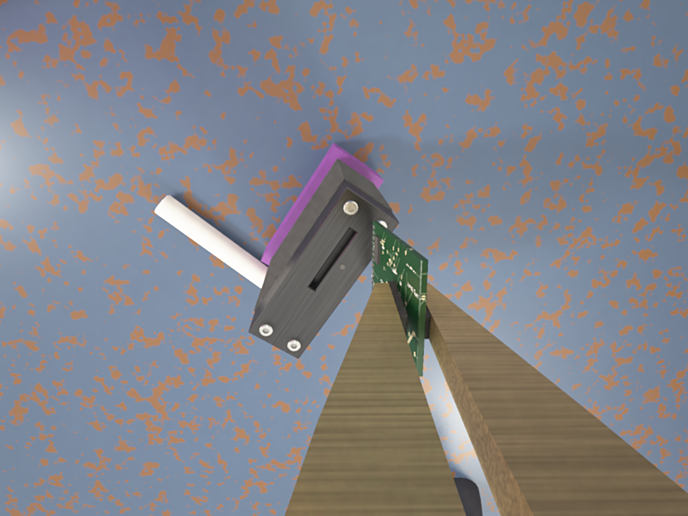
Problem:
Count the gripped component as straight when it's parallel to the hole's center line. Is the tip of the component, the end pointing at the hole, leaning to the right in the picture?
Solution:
No
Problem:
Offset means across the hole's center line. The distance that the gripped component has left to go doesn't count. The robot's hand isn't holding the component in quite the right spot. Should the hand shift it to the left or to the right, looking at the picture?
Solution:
It should shift it to the left.
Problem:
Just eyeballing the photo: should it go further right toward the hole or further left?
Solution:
It should go further left.
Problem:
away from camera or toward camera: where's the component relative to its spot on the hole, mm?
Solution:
toward camera, 0.7 mm
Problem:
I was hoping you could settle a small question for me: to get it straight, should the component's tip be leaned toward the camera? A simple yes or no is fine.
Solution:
Yes
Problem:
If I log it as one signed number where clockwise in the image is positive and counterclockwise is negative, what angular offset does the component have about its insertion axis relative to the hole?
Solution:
-34°
